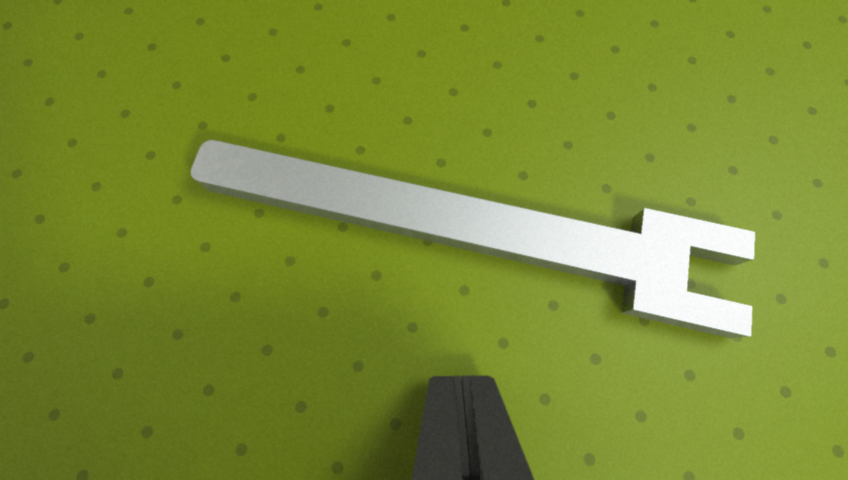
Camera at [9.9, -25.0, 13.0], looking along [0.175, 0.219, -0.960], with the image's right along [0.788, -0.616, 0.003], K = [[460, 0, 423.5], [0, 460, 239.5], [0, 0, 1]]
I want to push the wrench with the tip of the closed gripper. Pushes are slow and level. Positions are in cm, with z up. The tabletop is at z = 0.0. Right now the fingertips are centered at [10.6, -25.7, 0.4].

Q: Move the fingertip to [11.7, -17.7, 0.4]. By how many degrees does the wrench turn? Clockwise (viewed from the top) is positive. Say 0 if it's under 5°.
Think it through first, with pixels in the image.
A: The push goes from [460, 381] to [318, 139].
In the image, it goes mostly up.
The center of mass is at [487, 227].
The push's line passes left of the center of mass.
Pushing up, left of the center of mass, turns it clockwise.
Answer: 15

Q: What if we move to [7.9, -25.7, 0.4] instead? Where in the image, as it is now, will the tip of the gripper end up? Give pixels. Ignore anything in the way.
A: [375, 451]

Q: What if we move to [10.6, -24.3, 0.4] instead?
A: [427, 338]

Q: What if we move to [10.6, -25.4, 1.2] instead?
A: [456, 372]

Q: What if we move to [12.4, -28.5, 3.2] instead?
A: [635, 442]
